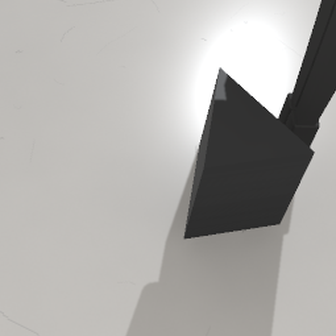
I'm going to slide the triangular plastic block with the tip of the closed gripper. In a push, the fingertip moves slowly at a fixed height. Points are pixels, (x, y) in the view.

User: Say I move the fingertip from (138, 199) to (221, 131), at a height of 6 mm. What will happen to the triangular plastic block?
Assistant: It slides, and turns clockwise by about 25° (seen from above).
